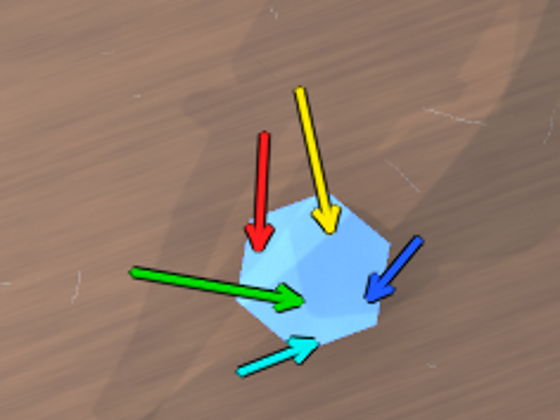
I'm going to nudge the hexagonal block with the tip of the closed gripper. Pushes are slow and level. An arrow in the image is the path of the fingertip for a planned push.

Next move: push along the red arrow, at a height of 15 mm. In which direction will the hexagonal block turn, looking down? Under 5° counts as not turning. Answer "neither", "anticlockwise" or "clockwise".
anticlockwise
